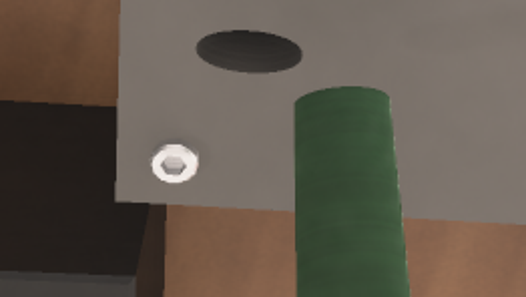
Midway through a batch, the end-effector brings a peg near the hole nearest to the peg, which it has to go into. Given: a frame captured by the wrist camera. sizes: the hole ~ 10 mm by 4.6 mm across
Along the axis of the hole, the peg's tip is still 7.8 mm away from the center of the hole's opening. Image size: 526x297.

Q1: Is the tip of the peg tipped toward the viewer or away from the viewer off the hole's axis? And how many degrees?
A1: 0 degrees

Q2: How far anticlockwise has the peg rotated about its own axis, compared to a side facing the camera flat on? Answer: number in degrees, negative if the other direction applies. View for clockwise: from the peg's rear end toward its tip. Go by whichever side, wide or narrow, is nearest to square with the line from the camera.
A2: 1

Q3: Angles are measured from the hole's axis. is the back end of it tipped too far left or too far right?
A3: right

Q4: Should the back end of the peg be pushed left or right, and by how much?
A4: Left, 3°

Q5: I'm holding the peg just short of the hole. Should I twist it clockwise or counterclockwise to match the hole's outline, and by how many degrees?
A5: Clockwise, 8 degrees.

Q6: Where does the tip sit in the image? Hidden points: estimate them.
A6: [341, 99]

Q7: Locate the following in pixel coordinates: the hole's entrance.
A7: [249, 51]

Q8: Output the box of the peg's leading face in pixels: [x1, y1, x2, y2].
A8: [299, 88, 383, 111]

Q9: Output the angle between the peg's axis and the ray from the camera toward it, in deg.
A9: 32 degrees

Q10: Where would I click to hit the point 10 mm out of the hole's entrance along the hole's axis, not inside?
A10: [242, 106]

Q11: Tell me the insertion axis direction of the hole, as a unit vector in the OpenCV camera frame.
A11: [-0.12, -0.47, 0.87]

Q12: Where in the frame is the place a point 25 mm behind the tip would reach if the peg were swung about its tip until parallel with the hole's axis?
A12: [335, 263]

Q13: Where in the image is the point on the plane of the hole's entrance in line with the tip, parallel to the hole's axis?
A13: [343, 57]
